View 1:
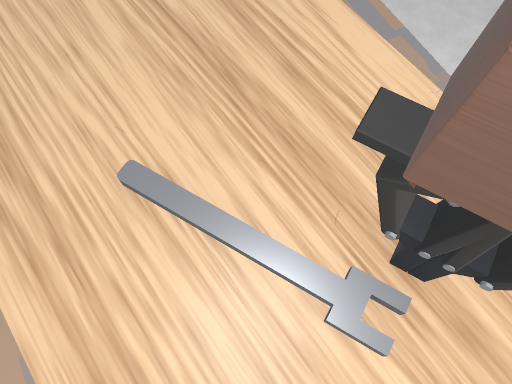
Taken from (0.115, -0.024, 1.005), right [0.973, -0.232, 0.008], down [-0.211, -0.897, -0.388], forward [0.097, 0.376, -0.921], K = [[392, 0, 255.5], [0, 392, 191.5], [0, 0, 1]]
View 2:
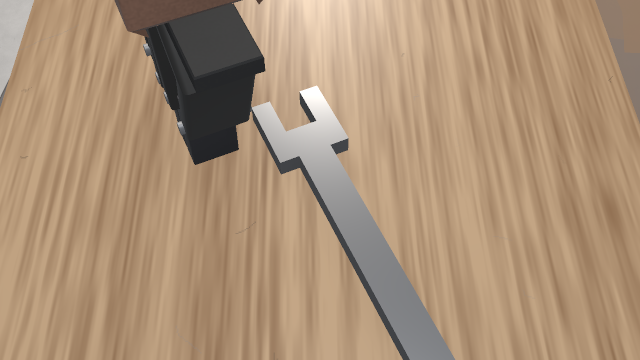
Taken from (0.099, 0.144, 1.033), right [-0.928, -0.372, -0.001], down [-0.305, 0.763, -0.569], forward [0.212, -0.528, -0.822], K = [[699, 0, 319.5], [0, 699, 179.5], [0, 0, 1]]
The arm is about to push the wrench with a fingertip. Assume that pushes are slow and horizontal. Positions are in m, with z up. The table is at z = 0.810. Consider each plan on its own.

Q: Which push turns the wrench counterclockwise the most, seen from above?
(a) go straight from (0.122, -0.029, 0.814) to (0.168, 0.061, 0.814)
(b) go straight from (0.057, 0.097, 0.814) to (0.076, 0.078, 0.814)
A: (a)

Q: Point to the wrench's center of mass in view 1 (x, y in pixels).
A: (263, 250)

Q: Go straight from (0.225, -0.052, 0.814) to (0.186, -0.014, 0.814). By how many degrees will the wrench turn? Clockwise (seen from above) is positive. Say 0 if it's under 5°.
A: 0

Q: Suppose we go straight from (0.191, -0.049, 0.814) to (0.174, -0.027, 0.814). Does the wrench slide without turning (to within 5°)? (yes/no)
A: yes

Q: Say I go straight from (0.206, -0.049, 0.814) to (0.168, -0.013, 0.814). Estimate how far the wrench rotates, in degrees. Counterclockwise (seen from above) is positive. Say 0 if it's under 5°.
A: 0
